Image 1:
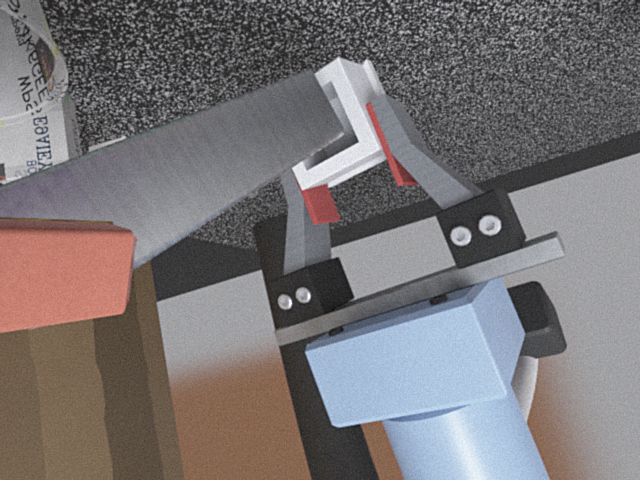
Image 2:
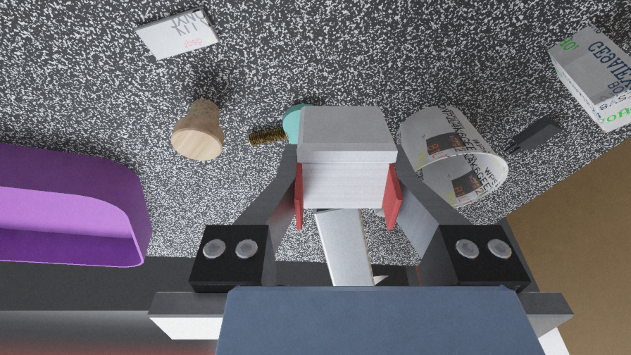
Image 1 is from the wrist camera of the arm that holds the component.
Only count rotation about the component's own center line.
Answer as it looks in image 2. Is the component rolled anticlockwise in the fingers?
no
